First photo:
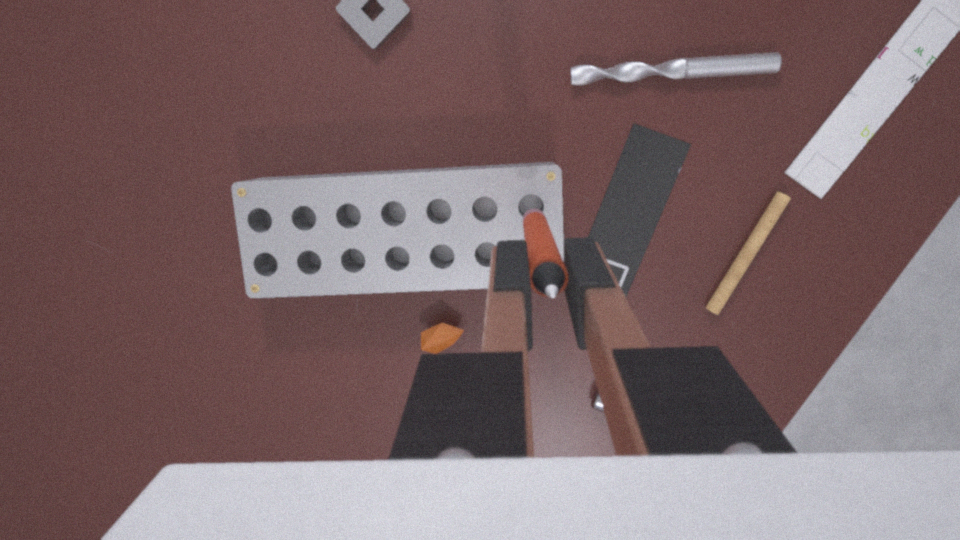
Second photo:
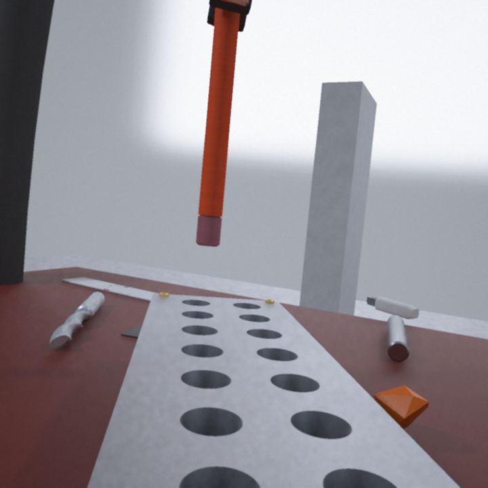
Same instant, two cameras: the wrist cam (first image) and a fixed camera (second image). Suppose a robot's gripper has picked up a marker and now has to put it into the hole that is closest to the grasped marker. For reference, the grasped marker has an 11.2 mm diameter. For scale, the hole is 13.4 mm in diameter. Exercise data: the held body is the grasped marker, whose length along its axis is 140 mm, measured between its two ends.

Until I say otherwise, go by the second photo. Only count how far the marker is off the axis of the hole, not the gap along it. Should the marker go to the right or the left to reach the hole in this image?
The left
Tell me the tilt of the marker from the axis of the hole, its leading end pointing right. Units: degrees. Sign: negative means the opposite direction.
0
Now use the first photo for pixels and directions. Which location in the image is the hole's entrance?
(531,207)
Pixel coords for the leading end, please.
(534,220)
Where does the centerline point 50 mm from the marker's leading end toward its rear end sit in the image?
(538,237)
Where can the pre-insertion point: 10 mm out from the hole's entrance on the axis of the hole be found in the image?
(531,209)
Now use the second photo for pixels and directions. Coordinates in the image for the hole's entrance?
(196,302)
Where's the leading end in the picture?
(207,245)
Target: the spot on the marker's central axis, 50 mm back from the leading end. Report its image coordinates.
(216,137)
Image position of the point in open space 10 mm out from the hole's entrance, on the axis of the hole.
(197,281)
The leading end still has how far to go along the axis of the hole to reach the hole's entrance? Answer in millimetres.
27.2 mm
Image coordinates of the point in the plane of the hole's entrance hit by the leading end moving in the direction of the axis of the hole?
(202,302)
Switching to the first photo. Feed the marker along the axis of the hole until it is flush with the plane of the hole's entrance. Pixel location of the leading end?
(532,212)
